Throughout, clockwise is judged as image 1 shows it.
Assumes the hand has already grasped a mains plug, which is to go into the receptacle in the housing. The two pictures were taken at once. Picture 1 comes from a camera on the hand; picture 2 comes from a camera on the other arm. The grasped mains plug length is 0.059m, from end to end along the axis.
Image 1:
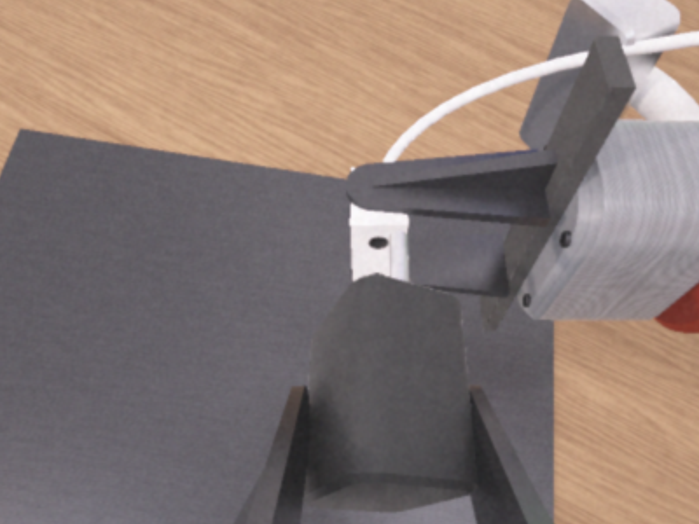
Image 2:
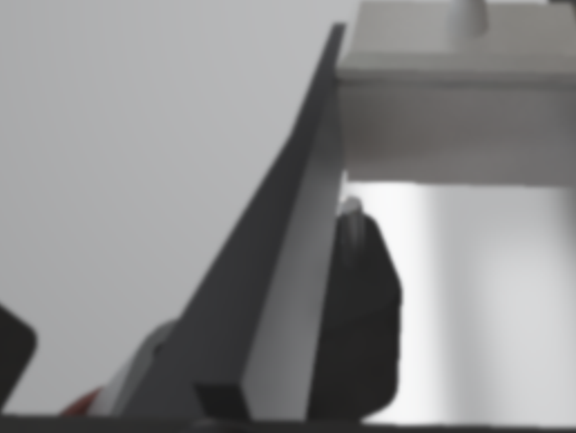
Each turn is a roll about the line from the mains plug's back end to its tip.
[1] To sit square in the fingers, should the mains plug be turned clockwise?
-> no

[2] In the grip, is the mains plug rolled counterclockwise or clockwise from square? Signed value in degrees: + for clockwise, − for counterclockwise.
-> 24

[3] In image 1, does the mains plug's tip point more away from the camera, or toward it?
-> away
